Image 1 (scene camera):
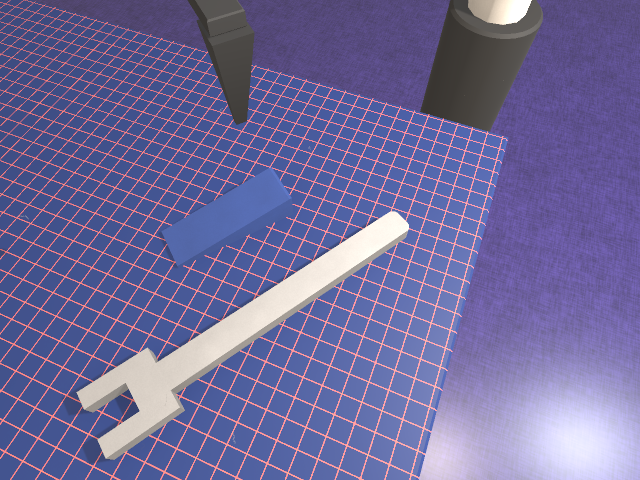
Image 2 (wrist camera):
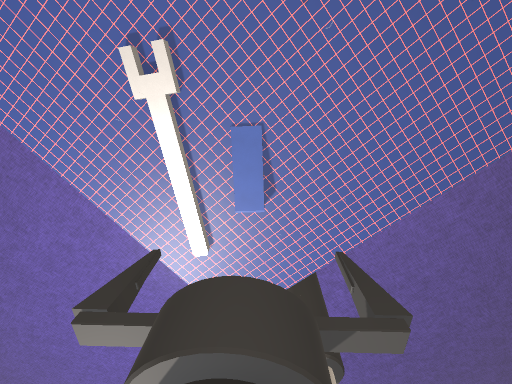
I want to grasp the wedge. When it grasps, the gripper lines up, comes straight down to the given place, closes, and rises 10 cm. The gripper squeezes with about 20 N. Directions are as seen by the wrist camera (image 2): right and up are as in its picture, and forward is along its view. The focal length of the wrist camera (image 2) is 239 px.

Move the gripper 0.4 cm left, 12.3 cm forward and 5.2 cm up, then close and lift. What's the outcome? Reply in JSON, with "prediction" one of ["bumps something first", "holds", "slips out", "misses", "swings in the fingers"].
{"prediction": "holds"}

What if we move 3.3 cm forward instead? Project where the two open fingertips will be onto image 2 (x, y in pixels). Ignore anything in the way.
(178, 241) and (320, 242)

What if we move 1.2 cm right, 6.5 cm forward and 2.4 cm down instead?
(204, 260) and (324, 262)

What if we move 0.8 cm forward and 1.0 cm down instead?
(166, 264) and (330, 266)

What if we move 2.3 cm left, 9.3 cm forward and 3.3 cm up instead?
(174, 195) and (279, 195)
